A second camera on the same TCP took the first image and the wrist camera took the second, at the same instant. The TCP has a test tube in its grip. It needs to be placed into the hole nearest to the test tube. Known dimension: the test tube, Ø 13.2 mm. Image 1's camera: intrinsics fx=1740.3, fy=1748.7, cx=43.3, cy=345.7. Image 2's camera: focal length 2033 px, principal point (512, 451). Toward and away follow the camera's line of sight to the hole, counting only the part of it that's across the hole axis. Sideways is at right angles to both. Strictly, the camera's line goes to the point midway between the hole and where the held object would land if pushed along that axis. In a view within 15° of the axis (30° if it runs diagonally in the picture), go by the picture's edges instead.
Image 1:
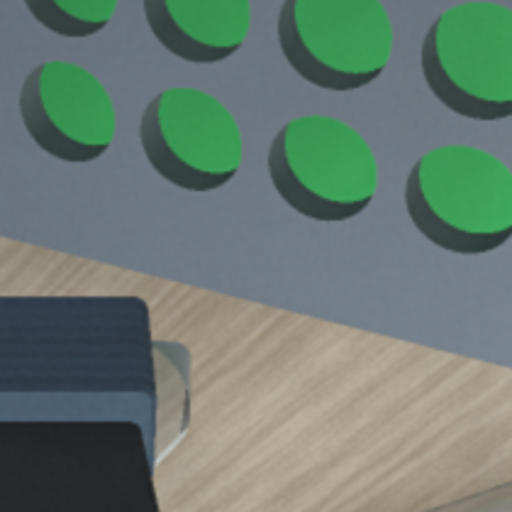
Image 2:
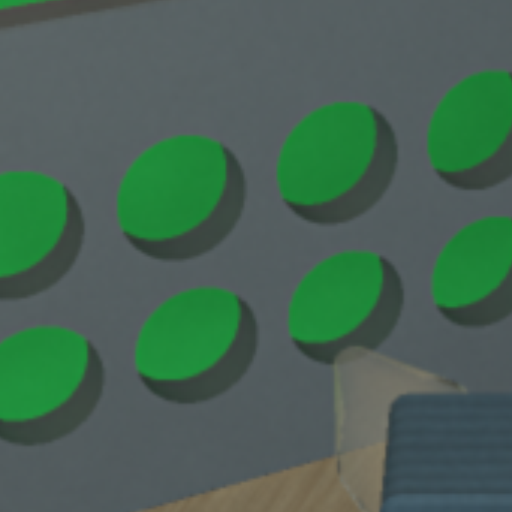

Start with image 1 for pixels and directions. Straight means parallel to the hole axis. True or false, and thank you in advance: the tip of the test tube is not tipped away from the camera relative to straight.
False
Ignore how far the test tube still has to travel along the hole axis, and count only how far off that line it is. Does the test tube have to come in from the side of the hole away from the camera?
Yes
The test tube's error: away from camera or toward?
Away from the camera.
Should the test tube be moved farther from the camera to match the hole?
No
